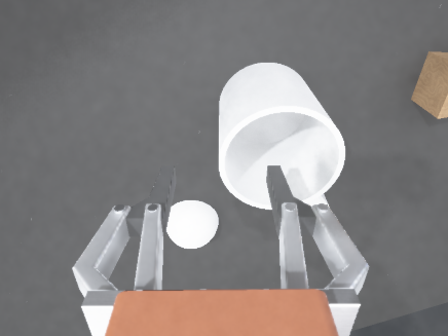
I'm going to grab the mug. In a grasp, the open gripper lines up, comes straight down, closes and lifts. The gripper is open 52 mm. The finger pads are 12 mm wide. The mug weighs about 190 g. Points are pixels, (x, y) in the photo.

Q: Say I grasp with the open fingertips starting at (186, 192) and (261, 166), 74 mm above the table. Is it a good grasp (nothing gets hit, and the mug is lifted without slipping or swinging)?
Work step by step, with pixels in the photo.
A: Way in: clear.
The fingers overlap it by 5 mm from their tips.
Width at the pads: 4 mm
Once gripped, the pads press on it about 5° from head-on.
Weight: about 190 g
Center of mass: (274, 131), 37 mm horizontally from the middle of where it's gripped
The pads can hold that.
Answer: Yes
